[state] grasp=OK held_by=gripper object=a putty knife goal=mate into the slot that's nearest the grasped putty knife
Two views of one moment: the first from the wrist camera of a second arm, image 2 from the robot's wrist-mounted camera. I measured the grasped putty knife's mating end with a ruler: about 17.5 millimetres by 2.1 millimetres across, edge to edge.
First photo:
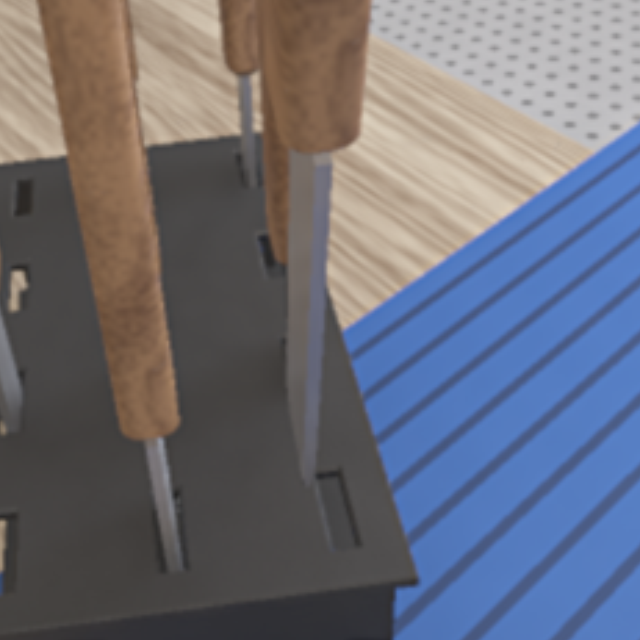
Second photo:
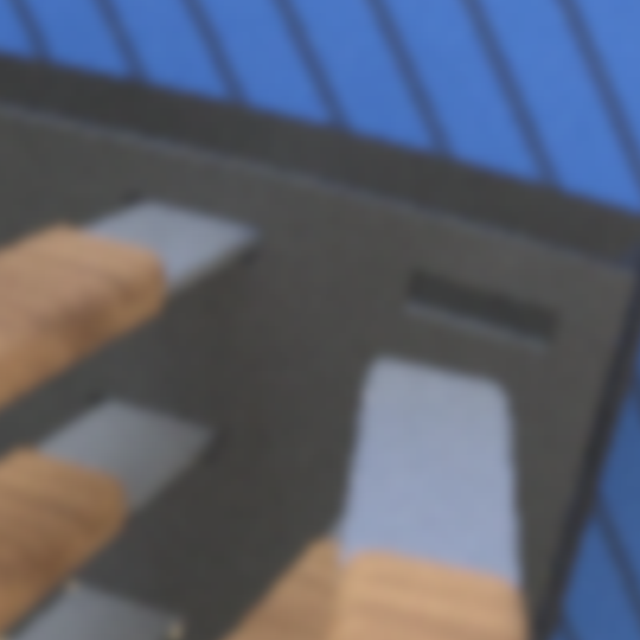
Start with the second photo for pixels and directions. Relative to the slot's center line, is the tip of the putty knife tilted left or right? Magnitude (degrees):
Left, 13°
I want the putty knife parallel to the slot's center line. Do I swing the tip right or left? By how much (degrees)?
Right, 13°
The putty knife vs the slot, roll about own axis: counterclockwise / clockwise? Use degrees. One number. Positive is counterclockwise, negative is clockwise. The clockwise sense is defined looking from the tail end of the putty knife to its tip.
0
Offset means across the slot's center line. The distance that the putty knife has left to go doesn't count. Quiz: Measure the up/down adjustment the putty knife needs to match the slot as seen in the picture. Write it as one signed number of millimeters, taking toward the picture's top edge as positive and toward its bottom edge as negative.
+5.8 mm
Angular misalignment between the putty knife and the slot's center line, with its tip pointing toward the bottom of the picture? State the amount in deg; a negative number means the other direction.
-3
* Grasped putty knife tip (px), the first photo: (299, 448)
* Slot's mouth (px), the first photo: (335, 506)
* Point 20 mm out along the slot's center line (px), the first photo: (335, 426)
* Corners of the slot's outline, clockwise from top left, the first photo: (314, 470), (337, 467), (358, 544), (333, 547)
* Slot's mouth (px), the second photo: (481, 310)
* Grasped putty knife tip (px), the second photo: (437, 375)
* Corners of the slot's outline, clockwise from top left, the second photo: (415, 275), (555, 316), (546, 346), (408, 305)
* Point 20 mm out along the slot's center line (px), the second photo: (446, 342)
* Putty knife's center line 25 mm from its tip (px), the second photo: (434, 437)
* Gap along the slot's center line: 14.9 mm
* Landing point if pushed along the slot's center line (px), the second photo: (464, 349)
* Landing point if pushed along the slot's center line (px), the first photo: (302, 506)
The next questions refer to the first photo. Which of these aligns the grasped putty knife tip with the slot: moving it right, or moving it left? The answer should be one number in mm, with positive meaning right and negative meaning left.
6.2
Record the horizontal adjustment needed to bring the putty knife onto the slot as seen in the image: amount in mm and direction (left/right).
6.2 mm right
